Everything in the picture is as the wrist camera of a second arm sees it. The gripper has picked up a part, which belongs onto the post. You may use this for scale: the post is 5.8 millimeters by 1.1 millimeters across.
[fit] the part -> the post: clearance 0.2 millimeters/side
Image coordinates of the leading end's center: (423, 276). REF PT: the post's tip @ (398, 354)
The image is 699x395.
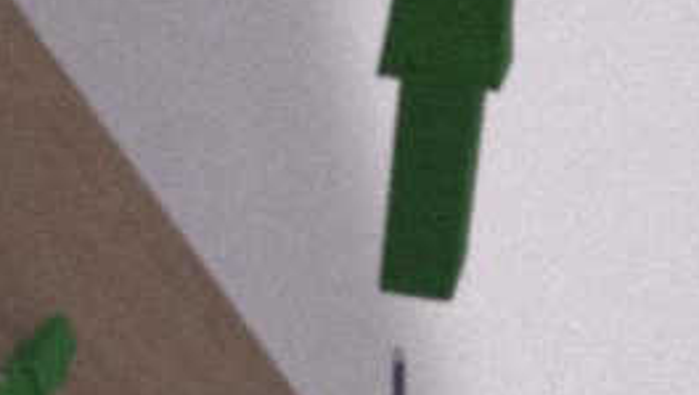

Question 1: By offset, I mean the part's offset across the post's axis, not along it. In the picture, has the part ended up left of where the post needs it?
No
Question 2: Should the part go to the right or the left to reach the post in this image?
The left
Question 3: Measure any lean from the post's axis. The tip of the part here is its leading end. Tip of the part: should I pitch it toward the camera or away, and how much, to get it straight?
Toward, 11°
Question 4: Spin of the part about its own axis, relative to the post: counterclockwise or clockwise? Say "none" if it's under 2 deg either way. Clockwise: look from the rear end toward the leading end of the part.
Clockwise
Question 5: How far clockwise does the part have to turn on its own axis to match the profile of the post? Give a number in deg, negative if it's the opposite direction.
-11
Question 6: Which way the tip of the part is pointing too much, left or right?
It points too much to the left.
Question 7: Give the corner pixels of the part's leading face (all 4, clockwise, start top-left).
(398, 249), (467, 260), (451, 305), (376, 293)
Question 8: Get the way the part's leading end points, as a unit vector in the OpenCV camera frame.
[-0.09, 0.95, 0.31]
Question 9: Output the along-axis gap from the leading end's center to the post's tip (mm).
7.7
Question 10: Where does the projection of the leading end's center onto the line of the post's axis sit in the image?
(398, 275)
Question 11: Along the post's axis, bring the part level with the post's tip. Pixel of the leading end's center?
(423, 354)
